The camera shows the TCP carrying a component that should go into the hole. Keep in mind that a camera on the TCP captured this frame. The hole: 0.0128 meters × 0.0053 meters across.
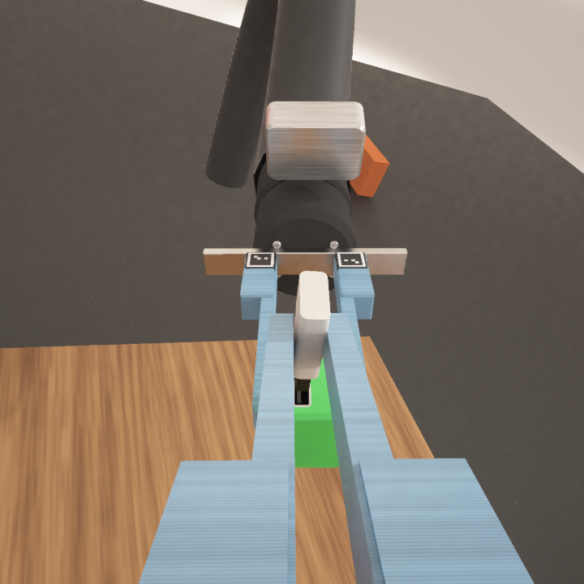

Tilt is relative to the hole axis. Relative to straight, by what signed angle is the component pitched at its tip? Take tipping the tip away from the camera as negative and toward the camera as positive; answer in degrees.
-3°
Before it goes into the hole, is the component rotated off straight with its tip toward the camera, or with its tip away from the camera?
It's rotated with its tip away from the camera.
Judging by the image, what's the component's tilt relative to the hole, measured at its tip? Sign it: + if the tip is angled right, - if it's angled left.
-4°
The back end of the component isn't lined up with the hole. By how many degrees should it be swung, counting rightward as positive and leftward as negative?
-4°
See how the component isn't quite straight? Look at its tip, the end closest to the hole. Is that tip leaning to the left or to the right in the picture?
Left
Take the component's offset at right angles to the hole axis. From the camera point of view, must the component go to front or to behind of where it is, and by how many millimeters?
To behind, 3 mm
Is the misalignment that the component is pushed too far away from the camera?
No
